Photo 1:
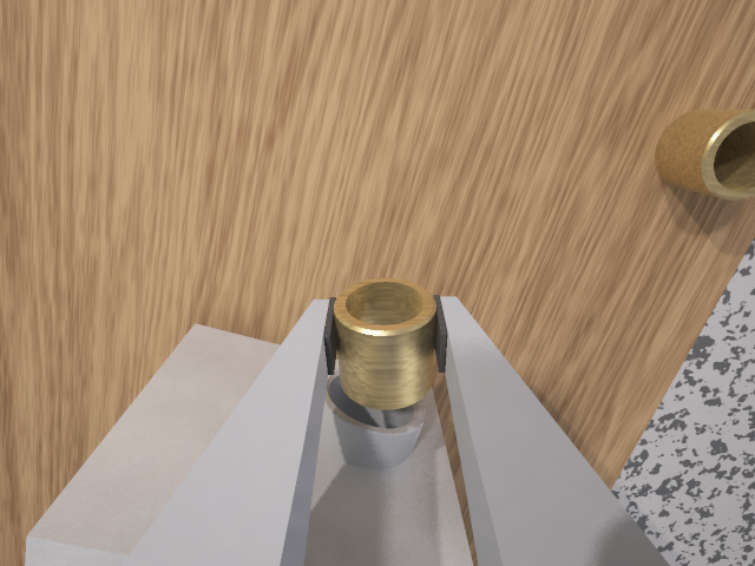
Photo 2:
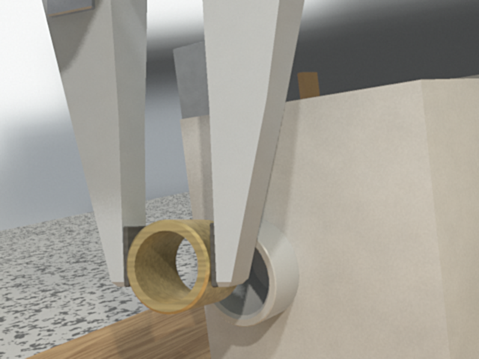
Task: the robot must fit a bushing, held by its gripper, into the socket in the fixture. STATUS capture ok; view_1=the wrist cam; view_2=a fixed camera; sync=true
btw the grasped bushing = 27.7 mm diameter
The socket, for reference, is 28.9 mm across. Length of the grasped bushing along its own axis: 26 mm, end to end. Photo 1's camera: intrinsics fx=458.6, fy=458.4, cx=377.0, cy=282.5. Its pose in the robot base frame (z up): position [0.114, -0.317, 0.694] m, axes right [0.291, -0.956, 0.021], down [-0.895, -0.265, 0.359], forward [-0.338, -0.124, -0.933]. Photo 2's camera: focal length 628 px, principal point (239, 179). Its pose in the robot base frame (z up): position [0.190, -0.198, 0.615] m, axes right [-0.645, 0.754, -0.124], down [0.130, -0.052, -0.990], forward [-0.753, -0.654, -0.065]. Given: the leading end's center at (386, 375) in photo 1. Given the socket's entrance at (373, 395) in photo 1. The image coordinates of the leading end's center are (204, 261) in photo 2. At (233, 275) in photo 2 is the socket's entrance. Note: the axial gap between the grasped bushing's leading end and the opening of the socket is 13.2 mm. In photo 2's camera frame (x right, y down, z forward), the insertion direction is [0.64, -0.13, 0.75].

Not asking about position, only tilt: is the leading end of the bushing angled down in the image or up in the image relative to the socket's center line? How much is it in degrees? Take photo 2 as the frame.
down, 4 deg

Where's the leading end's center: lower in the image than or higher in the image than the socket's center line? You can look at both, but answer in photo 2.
higher

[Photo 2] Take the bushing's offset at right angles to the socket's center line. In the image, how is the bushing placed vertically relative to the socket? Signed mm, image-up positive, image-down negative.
+7.8 mm

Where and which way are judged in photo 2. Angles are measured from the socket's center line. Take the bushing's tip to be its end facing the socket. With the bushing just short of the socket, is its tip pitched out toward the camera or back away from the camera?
Back away from the camera

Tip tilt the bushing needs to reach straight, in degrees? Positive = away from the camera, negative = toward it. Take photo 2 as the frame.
-21°

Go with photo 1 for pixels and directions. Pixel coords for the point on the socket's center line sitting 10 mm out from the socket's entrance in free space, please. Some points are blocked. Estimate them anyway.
(382, 369)

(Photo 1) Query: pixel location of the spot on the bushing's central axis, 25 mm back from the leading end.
(384, 305)

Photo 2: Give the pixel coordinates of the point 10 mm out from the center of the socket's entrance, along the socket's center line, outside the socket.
(214, 283)

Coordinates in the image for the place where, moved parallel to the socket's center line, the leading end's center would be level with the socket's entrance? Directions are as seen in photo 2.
(230, 252)

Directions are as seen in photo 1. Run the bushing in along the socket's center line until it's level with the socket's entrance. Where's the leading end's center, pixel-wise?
(373, 410)
